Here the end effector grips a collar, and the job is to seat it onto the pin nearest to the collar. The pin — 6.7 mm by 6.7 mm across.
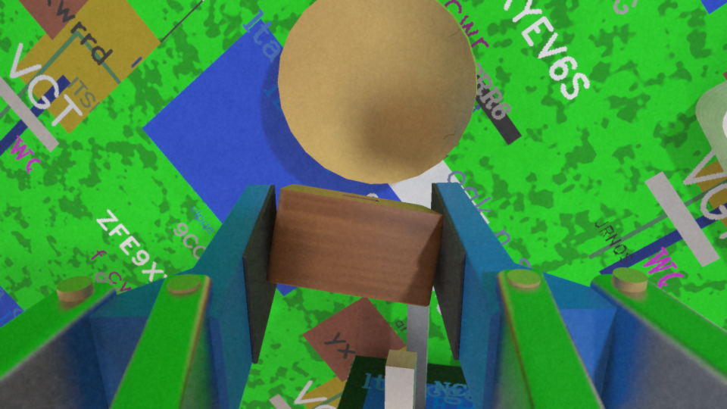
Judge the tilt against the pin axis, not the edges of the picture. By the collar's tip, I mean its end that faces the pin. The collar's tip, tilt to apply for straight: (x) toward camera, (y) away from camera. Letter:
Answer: y

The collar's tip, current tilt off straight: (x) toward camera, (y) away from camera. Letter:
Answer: x

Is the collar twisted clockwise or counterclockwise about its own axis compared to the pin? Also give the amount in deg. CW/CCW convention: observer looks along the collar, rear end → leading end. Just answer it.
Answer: 12 degrees counterclockwise

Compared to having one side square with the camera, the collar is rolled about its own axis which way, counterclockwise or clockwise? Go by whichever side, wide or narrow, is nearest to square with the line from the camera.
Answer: counterclockwise
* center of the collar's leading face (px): (347, 278)
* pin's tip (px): (401, 359)
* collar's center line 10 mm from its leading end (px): (354, 235)
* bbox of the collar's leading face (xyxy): [264, 255, 430, 308]
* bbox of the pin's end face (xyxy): [385, 349, 417, 369]
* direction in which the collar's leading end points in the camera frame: [-0.17, 0.98, 0.06]

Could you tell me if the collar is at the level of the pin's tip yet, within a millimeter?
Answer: no
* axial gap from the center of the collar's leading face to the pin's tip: 20.9 mm
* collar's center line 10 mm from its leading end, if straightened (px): (346, 238)
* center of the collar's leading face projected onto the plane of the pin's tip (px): (348, 356)
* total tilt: 19 degrees
